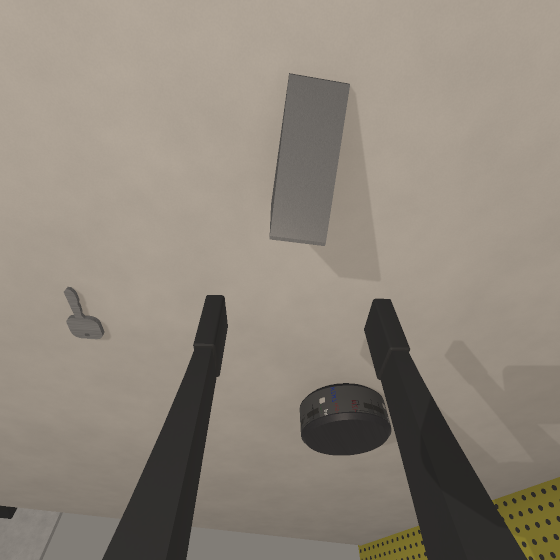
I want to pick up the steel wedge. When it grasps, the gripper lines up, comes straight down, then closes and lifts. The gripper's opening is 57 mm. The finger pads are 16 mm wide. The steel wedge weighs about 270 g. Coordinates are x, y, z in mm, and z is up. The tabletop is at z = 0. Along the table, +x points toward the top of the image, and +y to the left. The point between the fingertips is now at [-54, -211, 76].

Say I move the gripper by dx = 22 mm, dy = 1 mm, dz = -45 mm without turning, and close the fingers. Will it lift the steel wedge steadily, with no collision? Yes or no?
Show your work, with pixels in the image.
Open fingertips: [231, 209] and [352, 212]
Their height above the table: 31 mm
Way in: clear.
The fingers overlap it by 5 mm from their tips.
Width at the pads: 27 mm
Once gripped, the pads press on it about 15° from head-on.
Weight: about 270 g
Center of mass: [303, 177], 13 mm horizontally from the middle of where it's gripped
The pads can hold that.
Answer: Yes
